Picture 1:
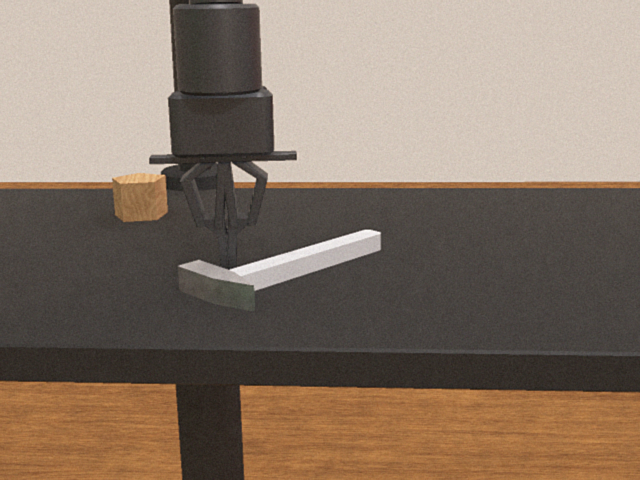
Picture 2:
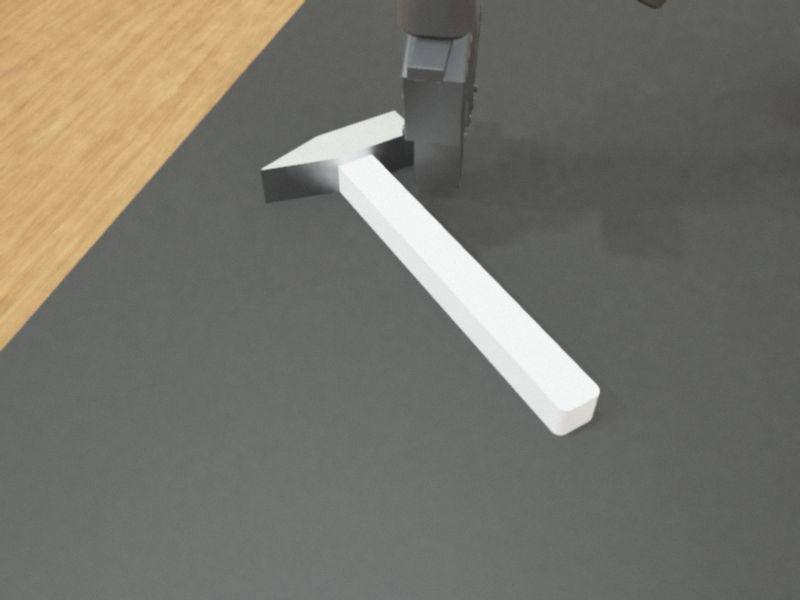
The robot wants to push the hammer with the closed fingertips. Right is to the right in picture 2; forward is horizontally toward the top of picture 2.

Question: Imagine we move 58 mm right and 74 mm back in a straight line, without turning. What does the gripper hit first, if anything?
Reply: Nothing
